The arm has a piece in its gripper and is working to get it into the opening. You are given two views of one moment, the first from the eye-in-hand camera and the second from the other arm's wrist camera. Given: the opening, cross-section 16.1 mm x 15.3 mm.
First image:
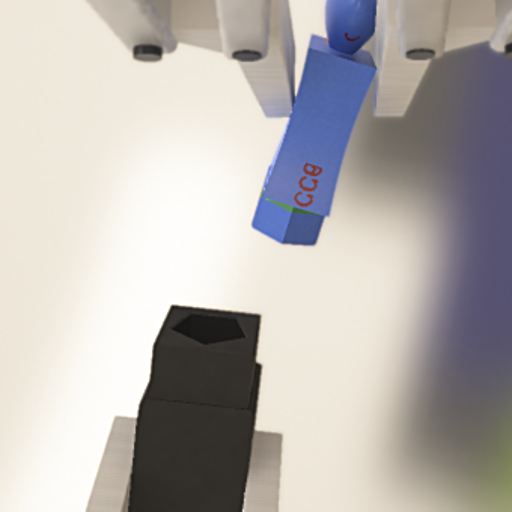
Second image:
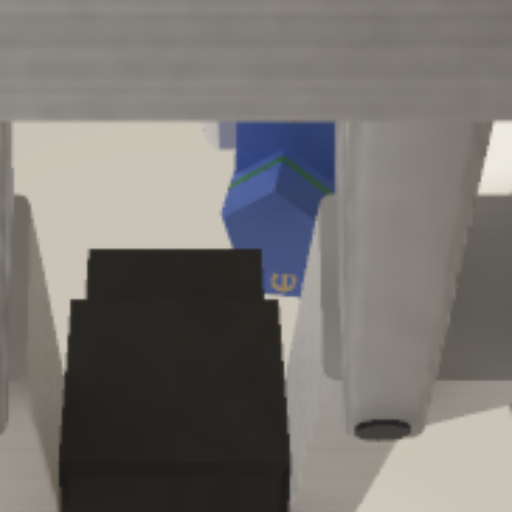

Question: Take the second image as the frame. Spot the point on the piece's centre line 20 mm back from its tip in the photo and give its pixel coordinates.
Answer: (291, 162)
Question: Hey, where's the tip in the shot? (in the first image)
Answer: (283, 234)
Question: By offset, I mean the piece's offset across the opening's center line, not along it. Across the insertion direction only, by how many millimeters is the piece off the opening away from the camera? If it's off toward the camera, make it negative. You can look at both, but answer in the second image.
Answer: +2.7 mm
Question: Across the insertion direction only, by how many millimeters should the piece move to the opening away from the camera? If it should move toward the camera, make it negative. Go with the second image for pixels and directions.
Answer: -2.7 mm
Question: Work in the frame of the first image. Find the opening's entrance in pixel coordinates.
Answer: (210, 327)
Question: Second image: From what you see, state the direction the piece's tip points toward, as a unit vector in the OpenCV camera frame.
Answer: [-0.18, 0.64, -0.75]
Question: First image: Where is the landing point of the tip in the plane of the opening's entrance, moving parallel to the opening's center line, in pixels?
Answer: (271, 330)
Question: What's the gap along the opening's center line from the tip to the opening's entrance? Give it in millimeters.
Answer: 21.9 mm
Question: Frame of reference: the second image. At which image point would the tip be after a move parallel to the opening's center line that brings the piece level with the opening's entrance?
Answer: (279, 333)
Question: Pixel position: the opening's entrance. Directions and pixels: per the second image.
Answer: (174, 320)
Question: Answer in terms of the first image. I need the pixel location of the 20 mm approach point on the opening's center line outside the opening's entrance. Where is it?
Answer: (219, 238)
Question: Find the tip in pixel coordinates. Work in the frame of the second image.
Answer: (272, 237)
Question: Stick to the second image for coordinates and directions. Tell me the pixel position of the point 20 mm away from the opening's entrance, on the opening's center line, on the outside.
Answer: (174, 232)
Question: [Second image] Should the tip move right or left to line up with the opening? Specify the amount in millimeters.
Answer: 13.0 mm left
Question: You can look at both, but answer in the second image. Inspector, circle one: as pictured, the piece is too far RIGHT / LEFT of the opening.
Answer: Right
